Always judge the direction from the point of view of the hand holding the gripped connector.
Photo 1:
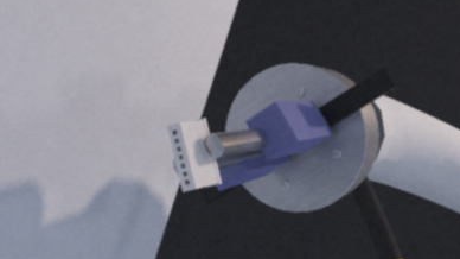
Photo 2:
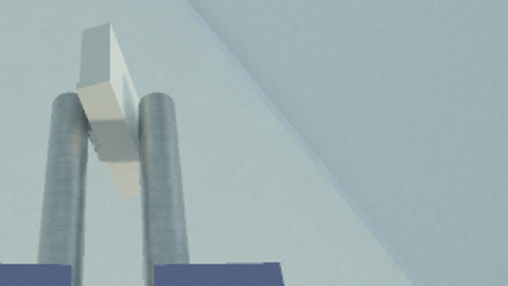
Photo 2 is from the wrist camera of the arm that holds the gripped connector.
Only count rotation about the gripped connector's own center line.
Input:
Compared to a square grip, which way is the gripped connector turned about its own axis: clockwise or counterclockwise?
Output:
Counterclockwise
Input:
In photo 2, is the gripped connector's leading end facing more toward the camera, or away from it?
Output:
Away
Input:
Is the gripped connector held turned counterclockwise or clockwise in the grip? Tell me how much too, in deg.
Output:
Counterclockwise, 18°
